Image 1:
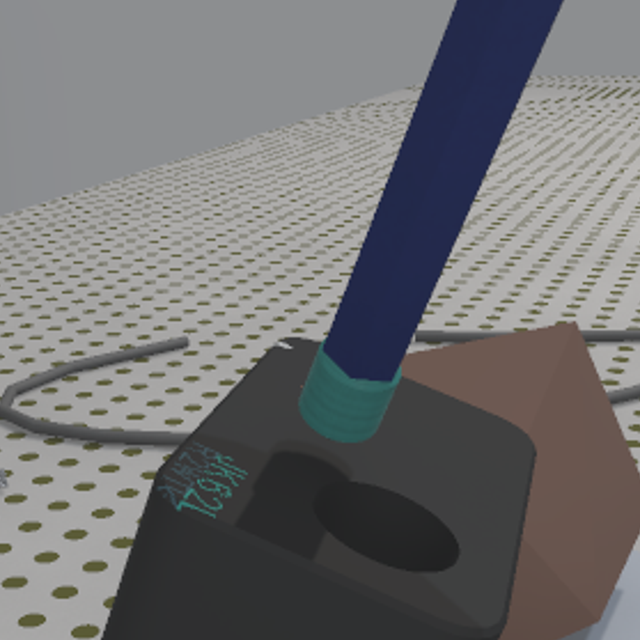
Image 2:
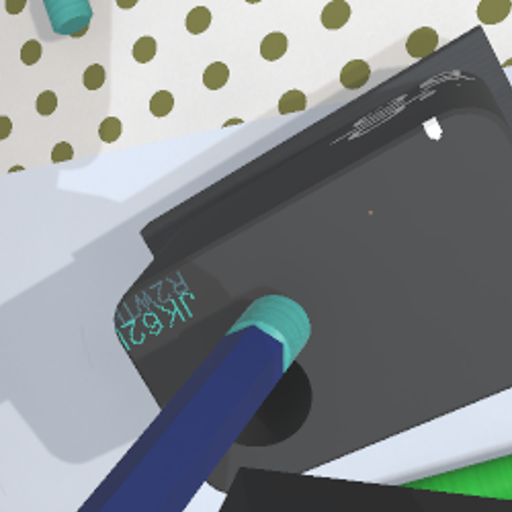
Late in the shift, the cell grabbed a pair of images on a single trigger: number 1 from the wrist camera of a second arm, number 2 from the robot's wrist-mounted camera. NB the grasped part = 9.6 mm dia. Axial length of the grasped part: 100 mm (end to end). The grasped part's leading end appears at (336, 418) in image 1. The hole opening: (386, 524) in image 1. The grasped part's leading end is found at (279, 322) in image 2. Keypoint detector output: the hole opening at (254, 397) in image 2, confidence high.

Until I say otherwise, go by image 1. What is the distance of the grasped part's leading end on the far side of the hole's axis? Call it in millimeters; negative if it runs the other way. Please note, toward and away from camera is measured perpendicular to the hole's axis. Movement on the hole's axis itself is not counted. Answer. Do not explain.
10

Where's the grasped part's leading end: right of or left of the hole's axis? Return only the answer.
left

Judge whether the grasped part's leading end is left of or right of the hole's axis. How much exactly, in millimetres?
left, 10 mm

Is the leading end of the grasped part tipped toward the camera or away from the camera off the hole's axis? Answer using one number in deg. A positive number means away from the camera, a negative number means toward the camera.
17

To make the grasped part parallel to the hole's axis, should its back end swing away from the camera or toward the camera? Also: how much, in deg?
away, 17°
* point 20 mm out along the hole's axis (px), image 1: (455, 363)
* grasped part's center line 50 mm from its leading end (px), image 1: (502, 20)
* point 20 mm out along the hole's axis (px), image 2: (236, 448)
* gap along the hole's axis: 5 mm
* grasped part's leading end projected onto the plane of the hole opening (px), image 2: (282, 312)
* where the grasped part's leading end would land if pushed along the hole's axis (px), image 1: (322, 454)

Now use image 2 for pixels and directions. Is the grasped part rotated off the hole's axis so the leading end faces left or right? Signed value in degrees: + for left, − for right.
-10

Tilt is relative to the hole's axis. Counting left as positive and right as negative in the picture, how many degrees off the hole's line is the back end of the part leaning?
10°
